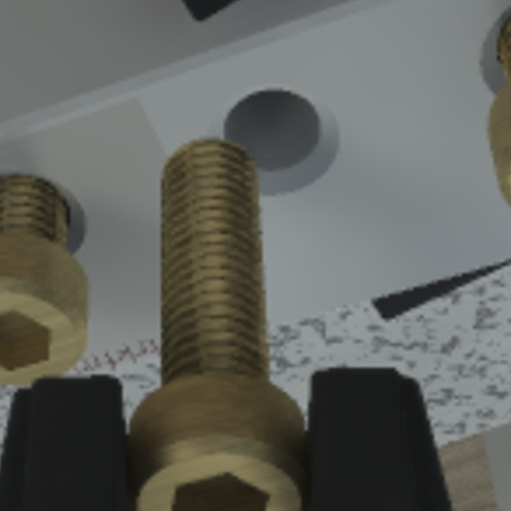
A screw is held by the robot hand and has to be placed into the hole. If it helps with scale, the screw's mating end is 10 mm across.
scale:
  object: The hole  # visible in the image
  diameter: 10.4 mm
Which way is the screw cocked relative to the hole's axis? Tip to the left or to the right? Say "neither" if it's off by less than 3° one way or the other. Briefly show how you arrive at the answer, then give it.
Tip at (209, 176)
30 mm back along its center line: (216, 395)
If it were straight, that would be at (216, 395)
The difference has a component of 0.0 px to the left
At about 11.37 px/mm, that's 0.0 / 11.37 = 0.0 mm
Its rear end leans asin(0.0 / 30) = 0° that way
So: neither
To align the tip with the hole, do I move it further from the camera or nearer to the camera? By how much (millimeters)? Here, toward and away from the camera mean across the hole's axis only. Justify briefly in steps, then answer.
Tip at (209, 176), hole at (272, 142)
Gap along the axis ≈ 8.4 mm
Pushed straight in, it lands at (208, 124)
Its miss has a component of 22.0 px nearer to the camera
Scale that way ≈ 7.92 px/mm
Offset = 22.0 / 7.92 = 2.8 mm
So: further, 2.8 mm
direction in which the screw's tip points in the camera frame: [-0.02, -0.80, 0.60]
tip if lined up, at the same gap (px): (276, 194)
